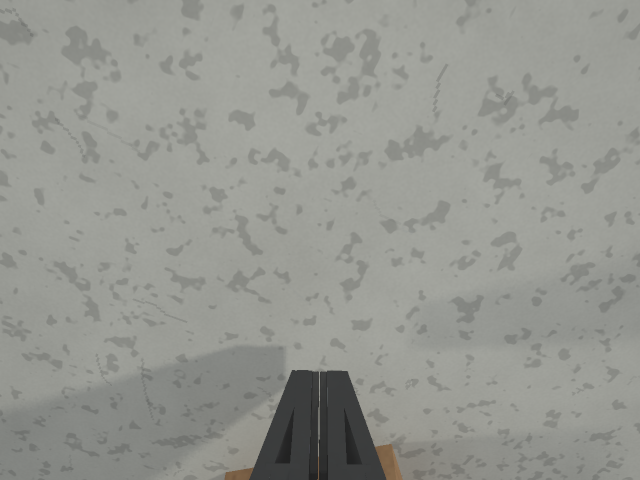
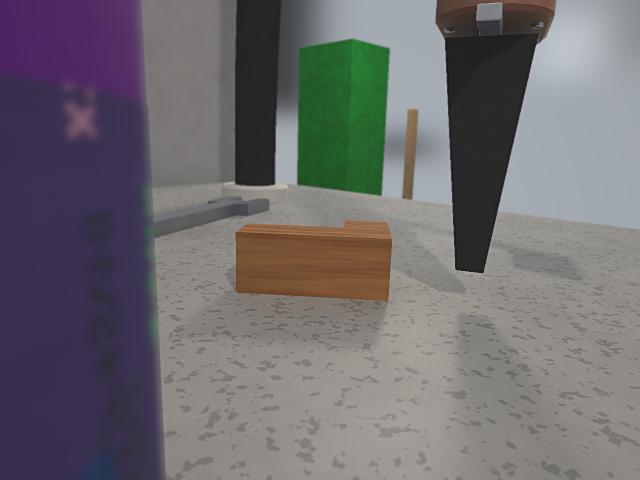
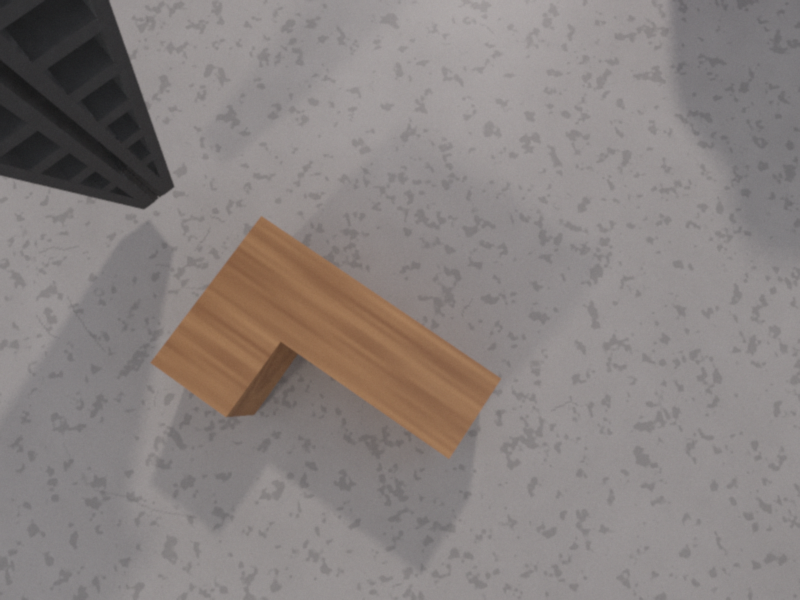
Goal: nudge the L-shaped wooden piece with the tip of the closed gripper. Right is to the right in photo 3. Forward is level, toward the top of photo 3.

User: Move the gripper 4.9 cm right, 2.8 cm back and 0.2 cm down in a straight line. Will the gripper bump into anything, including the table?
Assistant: Yes.
